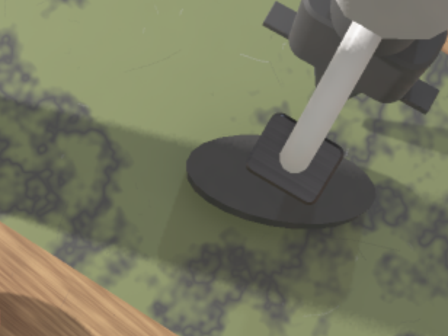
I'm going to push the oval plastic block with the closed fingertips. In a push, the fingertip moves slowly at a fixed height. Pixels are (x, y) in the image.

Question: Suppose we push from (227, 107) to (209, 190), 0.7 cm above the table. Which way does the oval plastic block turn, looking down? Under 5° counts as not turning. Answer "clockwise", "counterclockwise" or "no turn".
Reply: counterclockwise
